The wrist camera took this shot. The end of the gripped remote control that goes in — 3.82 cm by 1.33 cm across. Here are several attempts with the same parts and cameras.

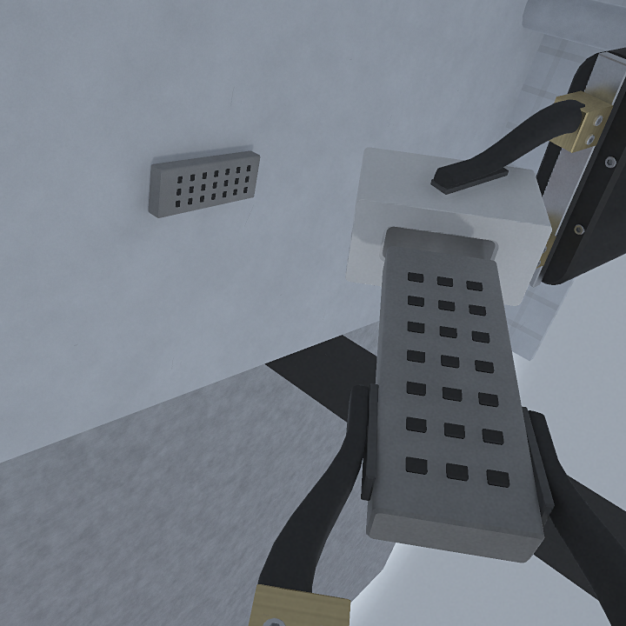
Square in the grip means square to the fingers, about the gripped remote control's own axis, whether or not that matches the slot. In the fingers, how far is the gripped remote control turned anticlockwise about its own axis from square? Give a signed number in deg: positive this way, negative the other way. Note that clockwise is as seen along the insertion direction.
0

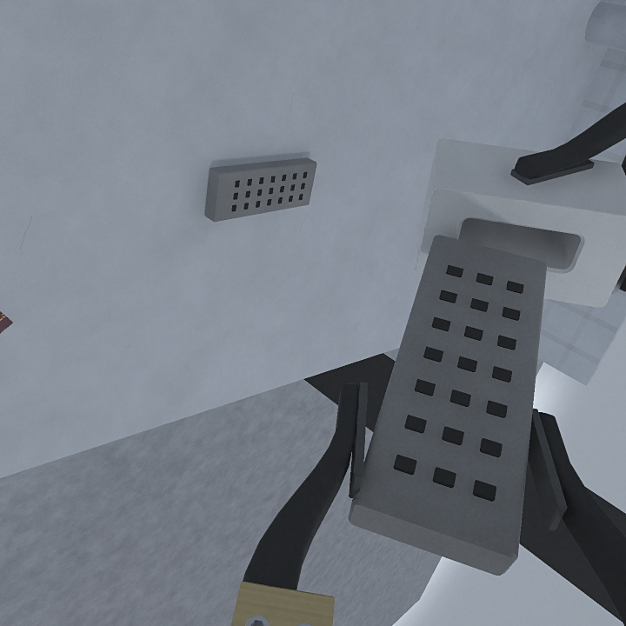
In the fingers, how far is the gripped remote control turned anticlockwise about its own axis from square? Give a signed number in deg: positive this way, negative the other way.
1

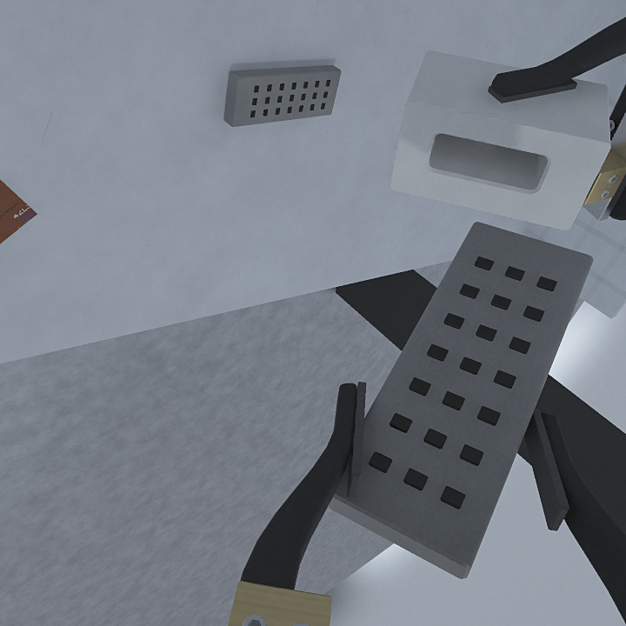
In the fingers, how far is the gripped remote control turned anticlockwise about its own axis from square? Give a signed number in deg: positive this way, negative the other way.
10

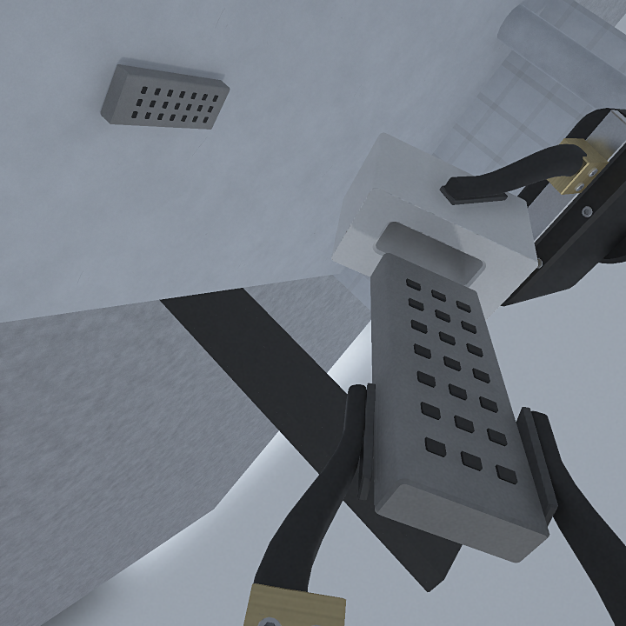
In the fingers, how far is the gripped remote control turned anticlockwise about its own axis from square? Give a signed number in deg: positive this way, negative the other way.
-18

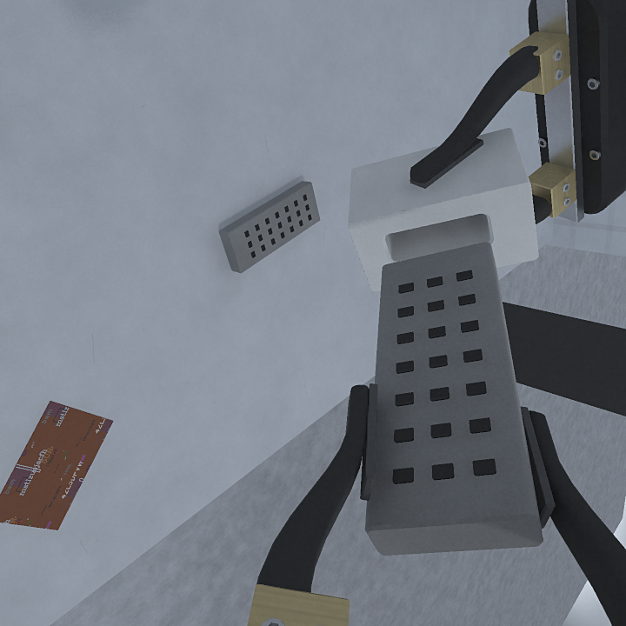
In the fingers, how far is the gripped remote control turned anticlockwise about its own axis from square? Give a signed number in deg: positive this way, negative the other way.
26

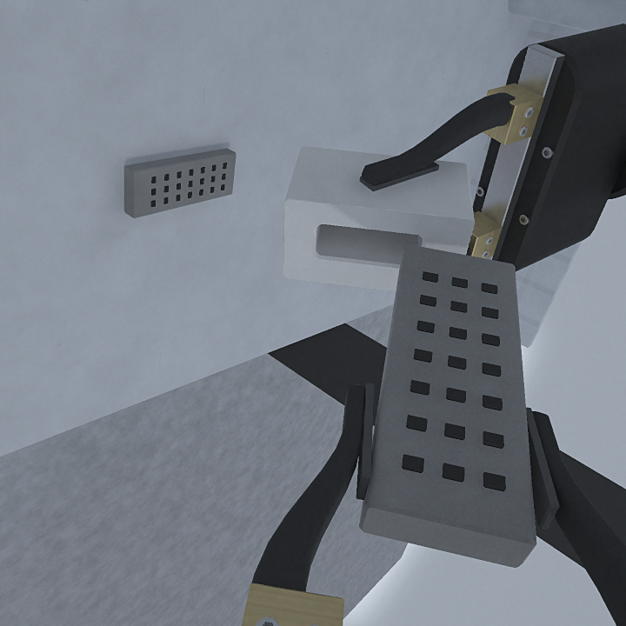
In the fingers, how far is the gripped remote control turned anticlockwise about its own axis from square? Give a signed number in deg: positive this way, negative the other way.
0

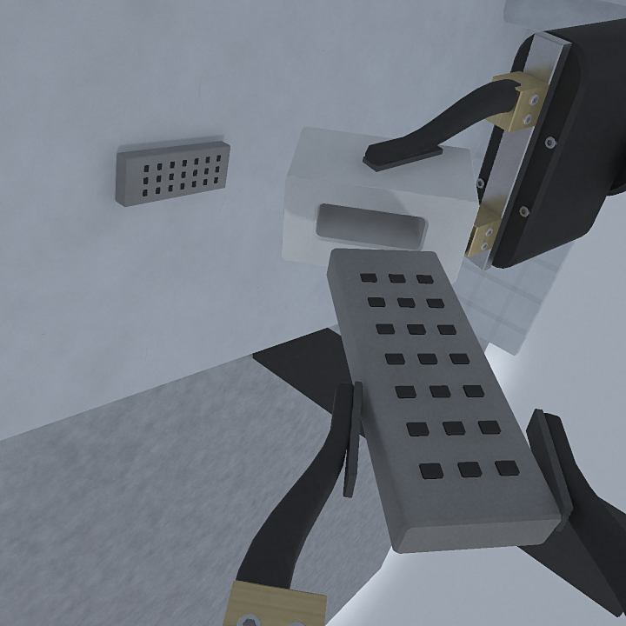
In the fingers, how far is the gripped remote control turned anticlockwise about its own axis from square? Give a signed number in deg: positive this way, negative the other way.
-3

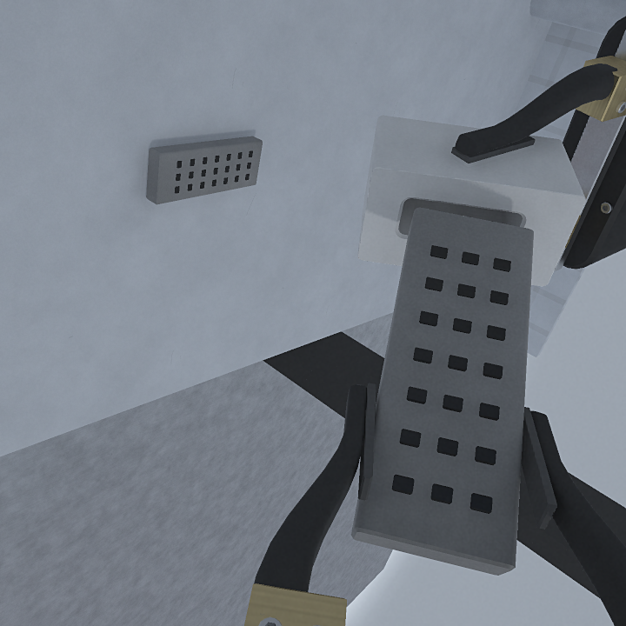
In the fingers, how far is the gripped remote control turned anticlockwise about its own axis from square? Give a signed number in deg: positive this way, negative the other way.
1
